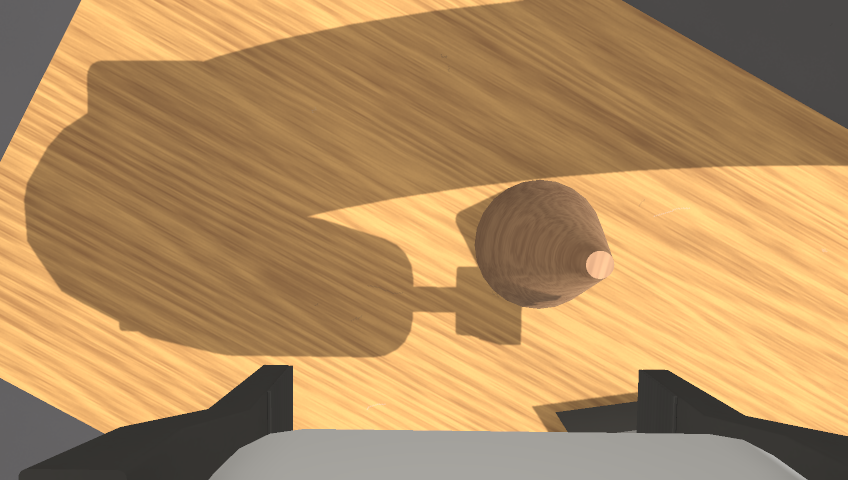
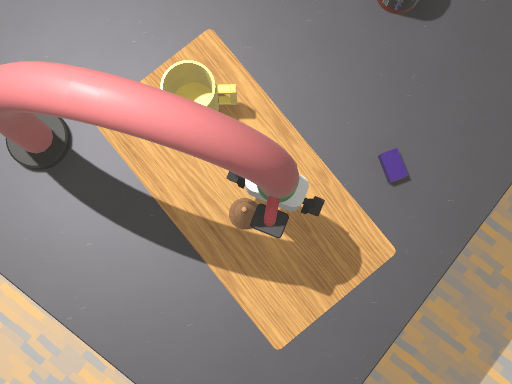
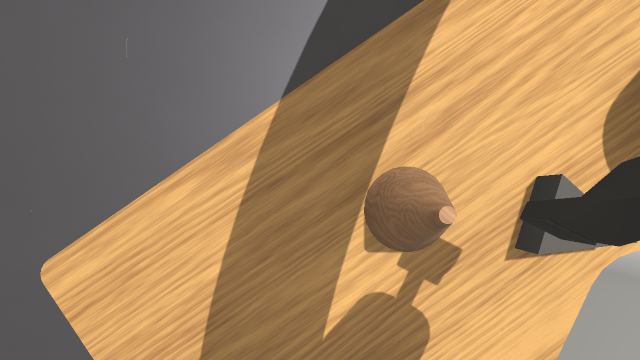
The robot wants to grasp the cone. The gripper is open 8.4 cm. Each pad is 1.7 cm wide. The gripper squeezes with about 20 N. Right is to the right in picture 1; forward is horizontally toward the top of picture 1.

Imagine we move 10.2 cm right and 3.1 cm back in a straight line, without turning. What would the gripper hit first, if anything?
Nothing
